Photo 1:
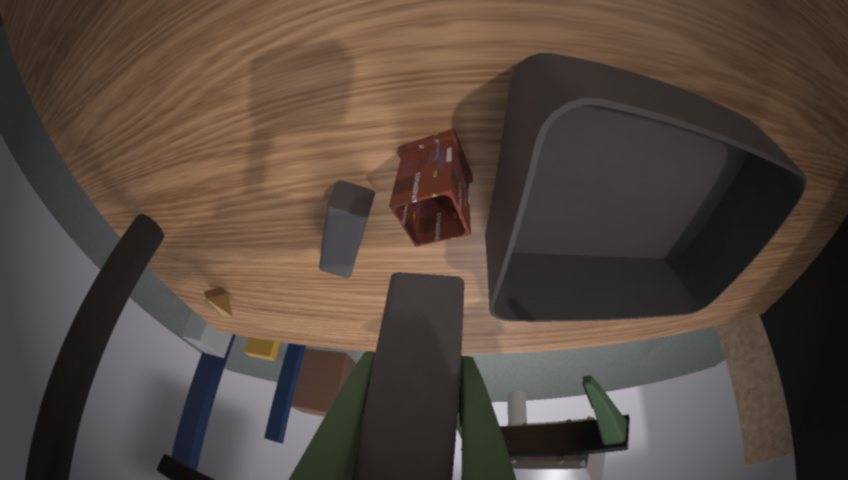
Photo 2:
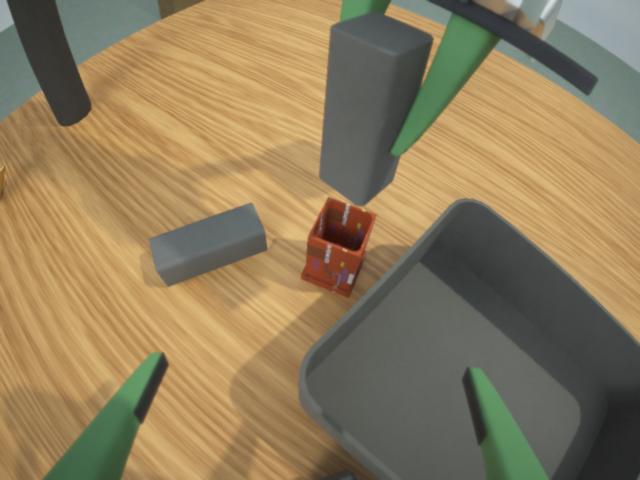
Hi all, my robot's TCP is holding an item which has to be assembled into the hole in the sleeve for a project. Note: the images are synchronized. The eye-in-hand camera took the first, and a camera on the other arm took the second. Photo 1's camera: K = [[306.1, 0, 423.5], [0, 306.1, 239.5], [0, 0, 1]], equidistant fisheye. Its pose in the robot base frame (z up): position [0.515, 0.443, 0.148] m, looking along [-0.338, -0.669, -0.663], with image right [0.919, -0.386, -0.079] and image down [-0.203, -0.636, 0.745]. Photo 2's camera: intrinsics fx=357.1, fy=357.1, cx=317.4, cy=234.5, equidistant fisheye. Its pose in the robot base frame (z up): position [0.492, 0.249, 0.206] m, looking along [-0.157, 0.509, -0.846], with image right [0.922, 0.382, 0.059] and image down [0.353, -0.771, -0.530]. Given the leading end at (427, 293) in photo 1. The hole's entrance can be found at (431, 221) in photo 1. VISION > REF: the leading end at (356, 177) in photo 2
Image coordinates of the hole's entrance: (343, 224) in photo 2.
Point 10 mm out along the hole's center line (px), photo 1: (429, 237)
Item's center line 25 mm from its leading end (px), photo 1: (420, 356)
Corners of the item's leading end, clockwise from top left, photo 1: (391, 271), (463, 276), (458, 311), (398, 307)
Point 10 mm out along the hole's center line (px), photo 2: (345, 213)
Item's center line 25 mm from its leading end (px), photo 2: (364, 134)
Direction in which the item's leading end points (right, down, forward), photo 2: [-0.05, 0.55, 0.83]
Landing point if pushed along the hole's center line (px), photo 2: (346, 225)
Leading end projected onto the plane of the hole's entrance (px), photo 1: (433, 220)

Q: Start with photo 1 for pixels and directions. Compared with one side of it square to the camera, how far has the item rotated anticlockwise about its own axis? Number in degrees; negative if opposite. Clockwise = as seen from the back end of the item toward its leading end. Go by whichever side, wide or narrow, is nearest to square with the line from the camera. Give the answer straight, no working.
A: 4.3

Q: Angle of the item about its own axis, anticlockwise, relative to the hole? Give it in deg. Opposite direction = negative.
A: -21.3

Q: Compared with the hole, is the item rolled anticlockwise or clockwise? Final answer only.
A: Clockwise

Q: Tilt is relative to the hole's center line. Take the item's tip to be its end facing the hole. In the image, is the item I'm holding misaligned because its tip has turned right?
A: Yes

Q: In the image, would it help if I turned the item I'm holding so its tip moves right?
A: No
